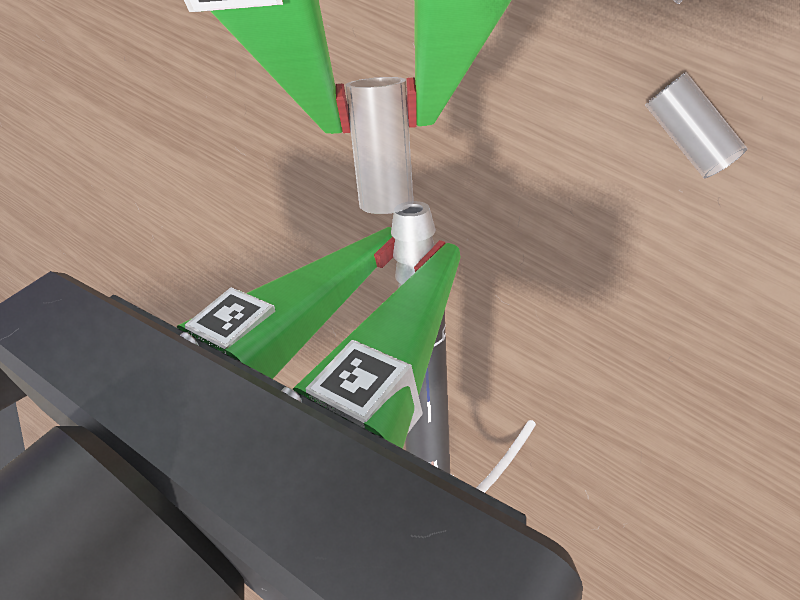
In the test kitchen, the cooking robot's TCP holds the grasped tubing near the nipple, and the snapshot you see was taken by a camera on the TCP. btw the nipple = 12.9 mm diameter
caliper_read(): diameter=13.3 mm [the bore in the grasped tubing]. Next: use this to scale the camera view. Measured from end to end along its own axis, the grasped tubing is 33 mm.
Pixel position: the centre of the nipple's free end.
(411, 208)

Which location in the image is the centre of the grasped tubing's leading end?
(386, 204)

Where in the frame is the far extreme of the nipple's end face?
(410, 201)

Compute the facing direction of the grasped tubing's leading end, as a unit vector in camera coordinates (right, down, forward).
[0.07, 0.86, 0.50]

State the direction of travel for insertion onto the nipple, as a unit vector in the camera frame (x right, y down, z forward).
[0.07, 0.82, 0.56]

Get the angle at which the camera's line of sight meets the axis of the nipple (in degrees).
65 degrees

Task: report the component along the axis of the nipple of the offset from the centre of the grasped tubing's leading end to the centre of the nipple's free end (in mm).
1 mm

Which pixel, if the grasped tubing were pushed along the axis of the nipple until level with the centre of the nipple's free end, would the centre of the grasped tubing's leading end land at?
(386, 206)

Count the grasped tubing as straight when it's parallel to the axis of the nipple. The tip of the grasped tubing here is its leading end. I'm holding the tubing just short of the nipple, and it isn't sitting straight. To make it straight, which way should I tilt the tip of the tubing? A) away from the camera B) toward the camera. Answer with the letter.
A

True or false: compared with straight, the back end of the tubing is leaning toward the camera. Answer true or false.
false

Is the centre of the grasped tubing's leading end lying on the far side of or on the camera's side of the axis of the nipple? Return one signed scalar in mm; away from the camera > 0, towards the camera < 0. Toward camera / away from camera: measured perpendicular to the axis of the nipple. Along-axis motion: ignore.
3

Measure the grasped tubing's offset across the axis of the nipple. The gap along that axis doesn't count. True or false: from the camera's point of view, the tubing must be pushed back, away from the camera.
False
